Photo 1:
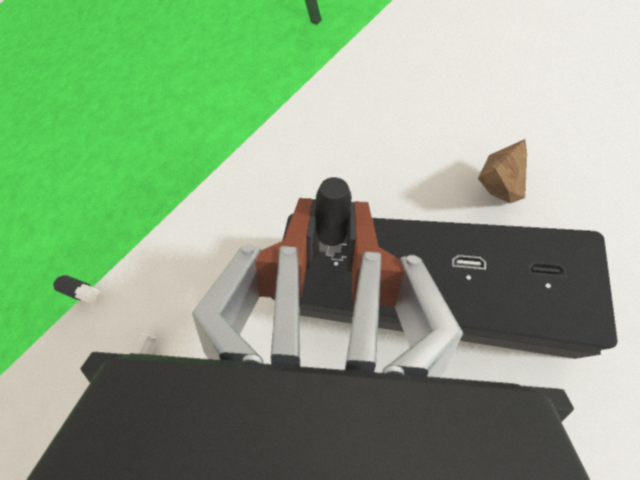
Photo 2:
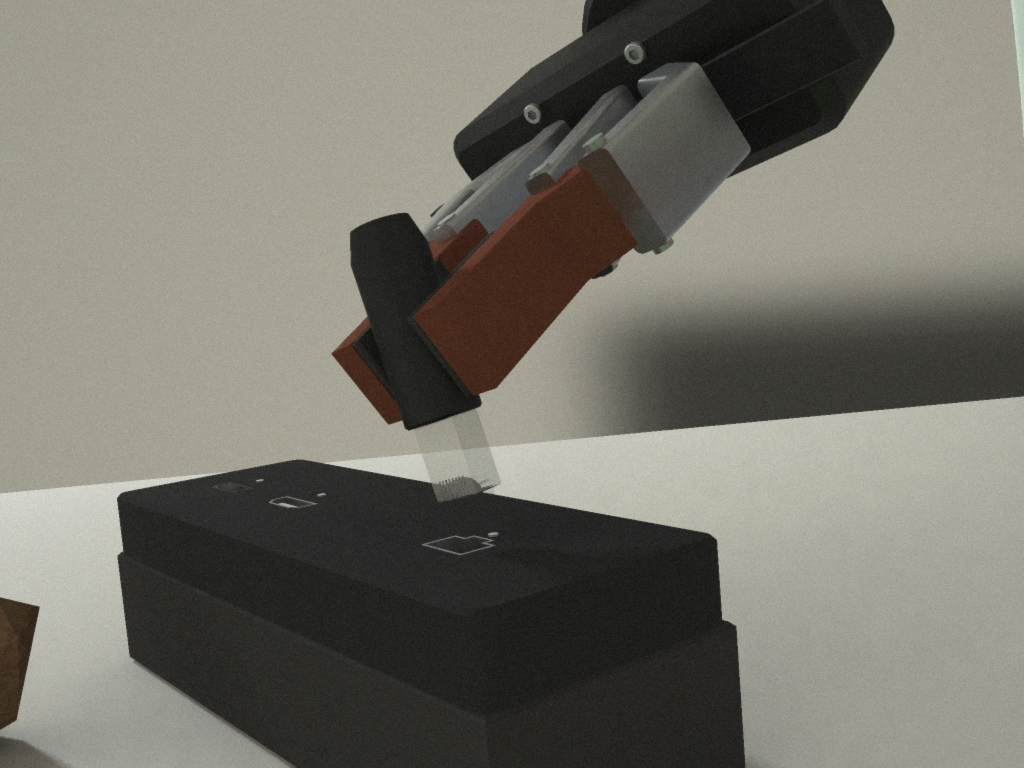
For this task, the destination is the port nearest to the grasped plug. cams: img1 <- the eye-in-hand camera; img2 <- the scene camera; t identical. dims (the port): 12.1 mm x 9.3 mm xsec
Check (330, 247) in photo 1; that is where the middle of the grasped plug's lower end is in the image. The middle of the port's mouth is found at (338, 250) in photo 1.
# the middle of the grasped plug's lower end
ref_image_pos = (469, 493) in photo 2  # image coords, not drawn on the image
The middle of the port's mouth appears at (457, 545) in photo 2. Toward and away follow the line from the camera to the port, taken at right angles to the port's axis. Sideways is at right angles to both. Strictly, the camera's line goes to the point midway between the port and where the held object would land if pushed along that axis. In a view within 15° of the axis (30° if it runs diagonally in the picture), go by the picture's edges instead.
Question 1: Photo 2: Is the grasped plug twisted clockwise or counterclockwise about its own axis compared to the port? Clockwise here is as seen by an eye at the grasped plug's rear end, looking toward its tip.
Counterclockwise
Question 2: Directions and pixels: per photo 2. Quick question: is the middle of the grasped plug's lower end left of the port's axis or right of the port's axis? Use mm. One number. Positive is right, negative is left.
3
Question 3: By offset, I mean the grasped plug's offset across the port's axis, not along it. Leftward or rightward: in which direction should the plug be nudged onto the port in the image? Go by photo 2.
Leftward
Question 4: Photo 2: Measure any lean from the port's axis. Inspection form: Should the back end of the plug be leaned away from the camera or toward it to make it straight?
The back end should be leaned 7.0° toward the camera.
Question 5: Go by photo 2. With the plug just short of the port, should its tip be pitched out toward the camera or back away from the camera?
Back away from the camera
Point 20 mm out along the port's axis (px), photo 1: (331, 236)
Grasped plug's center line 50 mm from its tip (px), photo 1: (334, 193)
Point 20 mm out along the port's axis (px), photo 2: (448, 441)
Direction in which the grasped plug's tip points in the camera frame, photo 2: [0.32, 0.95, -0.01]
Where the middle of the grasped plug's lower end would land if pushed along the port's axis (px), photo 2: (474, 544)
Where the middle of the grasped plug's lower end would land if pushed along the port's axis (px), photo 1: (334, 253)
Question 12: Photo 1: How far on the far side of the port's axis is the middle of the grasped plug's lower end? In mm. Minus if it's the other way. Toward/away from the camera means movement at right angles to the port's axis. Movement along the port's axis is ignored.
0
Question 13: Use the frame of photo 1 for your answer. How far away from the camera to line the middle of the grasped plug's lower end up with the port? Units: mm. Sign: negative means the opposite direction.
0
